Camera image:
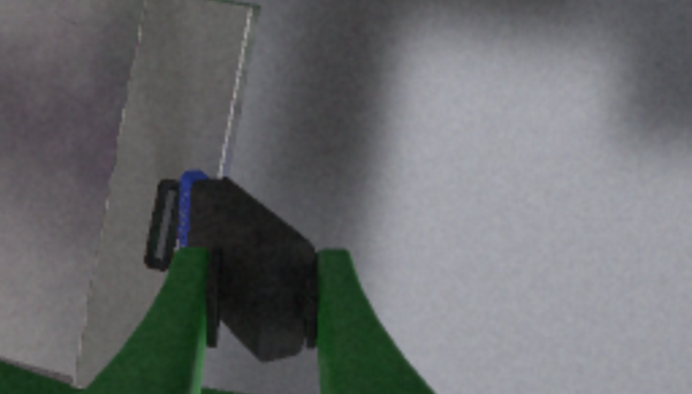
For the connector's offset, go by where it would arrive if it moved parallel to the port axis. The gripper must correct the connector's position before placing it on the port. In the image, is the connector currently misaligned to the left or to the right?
To the right
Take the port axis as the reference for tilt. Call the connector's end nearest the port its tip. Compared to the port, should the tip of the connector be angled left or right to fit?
Right.
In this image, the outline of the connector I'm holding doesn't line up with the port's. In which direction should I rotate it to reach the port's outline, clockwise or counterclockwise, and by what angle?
Clockwise, 10°.
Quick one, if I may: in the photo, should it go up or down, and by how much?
Down, 4.7 mm
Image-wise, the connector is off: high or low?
High
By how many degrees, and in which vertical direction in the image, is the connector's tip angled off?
14° up
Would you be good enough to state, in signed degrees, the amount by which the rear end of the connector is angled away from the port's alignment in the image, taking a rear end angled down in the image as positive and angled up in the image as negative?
+14°
